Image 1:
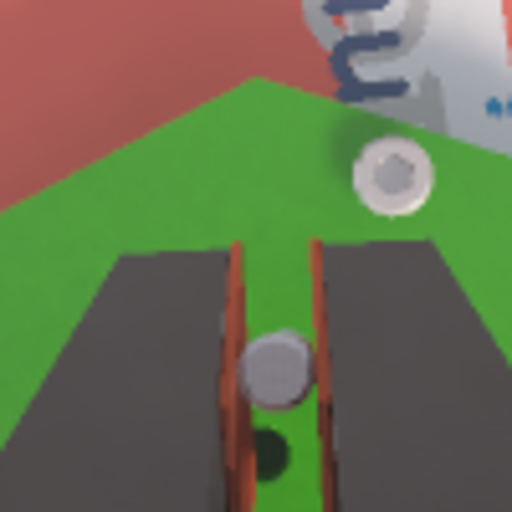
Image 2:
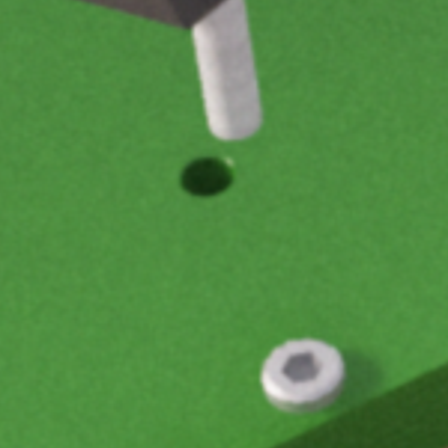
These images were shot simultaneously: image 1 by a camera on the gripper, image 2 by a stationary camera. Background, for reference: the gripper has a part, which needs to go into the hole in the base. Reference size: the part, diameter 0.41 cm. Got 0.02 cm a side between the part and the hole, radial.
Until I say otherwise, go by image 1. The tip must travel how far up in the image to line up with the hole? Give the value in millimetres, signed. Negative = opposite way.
-7.8
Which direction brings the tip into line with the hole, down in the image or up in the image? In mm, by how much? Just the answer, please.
7.8 mm down
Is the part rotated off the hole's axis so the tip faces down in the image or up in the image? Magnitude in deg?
0 deg
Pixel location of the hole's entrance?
(261, 454)
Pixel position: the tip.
(286, 358)
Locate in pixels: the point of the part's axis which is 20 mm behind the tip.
(282, 364)
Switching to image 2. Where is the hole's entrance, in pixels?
(207, 175)
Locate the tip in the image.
(236, 124)
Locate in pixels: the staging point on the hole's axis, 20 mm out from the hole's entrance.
(179, 12)
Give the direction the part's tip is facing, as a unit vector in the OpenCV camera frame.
[-0.03, 0.72, 0.69]
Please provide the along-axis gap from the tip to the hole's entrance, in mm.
14.0
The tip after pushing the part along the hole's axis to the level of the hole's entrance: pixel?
(254, 236)
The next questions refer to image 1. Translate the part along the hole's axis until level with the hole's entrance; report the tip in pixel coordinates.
(288, 355)
